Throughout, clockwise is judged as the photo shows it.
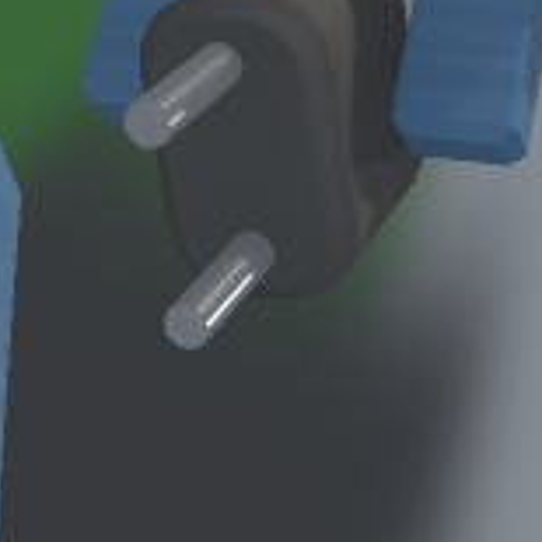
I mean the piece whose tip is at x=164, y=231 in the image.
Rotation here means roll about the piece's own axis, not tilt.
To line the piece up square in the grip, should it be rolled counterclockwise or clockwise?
Clockwise
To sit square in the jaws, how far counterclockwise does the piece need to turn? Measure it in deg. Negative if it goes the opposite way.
-8
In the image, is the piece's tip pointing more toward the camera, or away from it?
Toward
